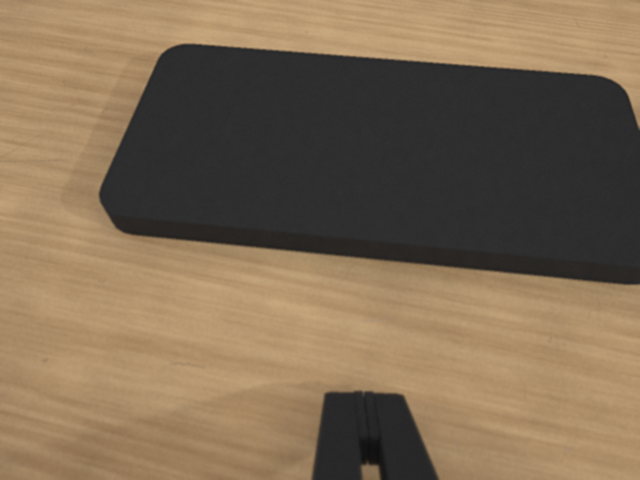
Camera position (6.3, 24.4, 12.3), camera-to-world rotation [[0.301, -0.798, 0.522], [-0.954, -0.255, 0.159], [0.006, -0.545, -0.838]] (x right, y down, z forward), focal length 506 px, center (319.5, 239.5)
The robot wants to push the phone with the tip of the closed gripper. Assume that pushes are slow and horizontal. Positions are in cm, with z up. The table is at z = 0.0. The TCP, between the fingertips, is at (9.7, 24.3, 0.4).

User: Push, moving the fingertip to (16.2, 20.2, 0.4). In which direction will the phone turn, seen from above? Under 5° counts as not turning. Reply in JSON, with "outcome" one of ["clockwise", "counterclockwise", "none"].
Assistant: {"outcome": "counterclockwise"}
